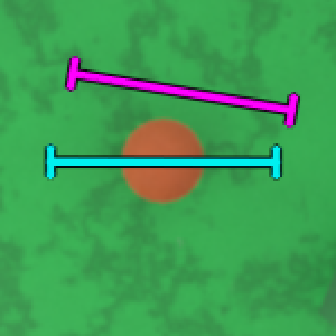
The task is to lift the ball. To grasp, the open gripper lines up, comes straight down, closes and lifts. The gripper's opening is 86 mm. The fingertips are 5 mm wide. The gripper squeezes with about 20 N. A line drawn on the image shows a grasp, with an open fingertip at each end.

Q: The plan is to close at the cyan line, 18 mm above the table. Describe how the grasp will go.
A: It's held firmly, and lifts cleanly.
